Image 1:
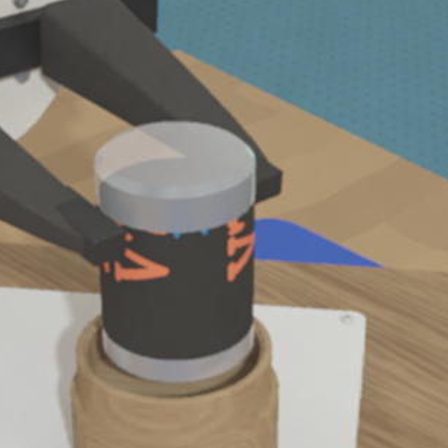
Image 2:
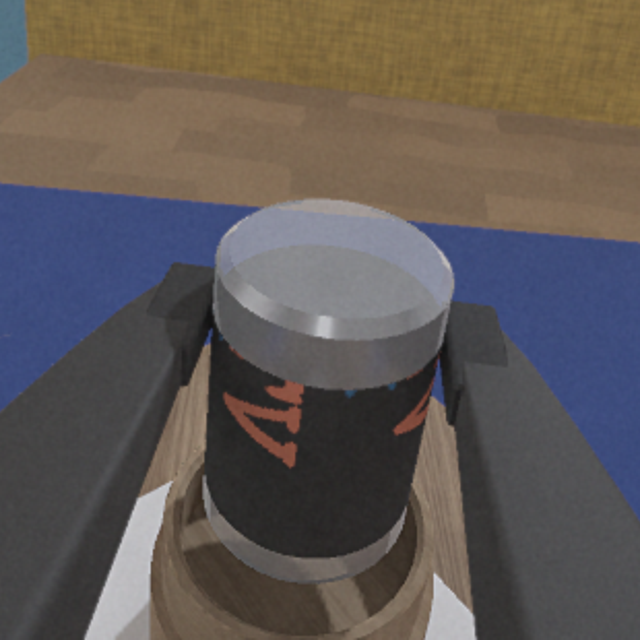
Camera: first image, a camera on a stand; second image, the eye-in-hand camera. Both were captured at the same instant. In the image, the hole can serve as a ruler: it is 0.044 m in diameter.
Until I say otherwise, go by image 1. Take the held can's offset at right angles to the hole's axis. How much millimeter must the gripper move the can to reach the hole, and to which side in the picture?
1 mm to the left

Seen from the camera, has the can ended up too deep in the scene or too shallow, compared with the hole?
Too shallow

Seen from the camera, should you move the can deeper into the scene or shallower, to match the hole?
Deeper

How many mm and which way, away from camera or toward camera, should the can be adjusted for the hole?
2 mm away from the camera.
